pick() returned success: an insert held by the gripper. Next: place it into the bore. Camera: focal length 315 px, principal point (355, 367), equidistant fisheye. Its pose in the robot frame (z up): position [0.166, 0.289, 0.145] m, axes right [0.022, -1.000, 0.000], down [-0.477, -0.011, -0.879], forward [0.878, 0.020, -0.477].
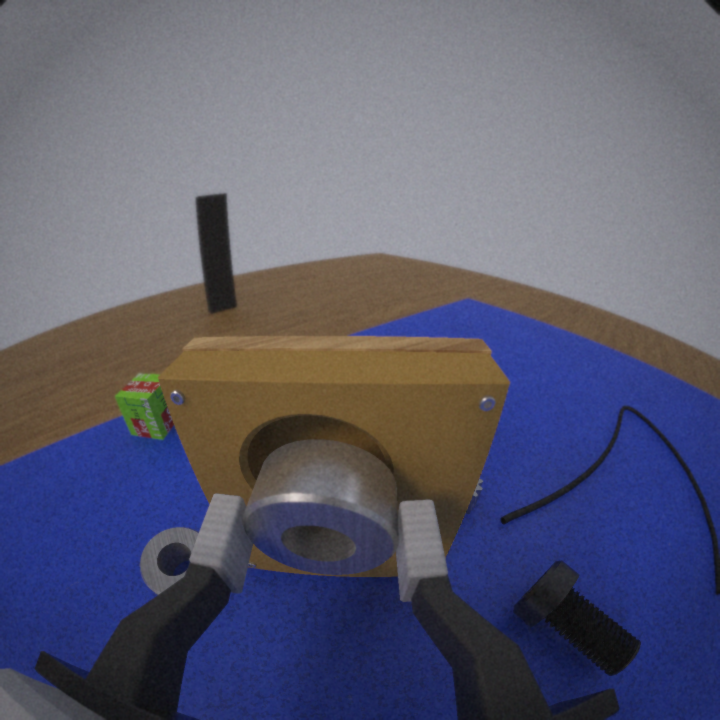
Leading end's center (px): (327, 490)
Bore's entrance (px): (314, 476)
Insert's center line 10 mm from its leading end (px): (322, 518)
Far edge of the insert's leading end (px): (321, 525)
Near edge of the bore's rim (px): (321, 421)
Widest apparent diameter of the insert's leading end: 137 px
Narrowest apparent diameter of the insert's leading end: 85 px
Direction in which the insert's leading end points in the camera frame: [0.06, -0.48, 0.88]
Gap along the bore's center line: 3.5 mm
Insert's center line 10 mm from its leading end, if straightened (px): (324, 518)
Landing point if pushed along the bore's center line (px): (328, 480)
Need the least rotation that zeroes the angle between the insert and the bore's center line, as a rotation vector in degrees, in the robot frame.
[0, 0, 2]
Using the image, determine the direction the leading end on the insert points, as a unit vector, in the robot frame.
[1.00, -0.04, 0.00]
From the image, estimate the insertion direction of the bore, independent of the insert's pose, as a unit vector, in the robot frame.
[1.00, 0.00, 0.00]
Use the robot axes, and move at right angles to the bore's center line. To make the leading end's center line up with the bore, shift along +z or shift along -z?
+z
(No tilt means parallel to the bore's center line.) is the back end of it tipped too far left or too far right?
left
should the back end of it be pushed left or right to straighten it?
right
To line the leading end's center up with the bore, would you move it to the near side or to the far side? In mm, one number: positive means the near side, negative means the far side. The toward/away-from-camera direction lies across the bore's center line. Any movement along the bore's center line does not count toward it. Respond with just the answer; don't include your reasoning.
1.2
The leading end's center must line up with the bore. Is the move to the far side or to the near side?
Near side
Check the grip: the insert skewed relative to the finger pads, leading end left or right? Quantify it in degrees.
4° right
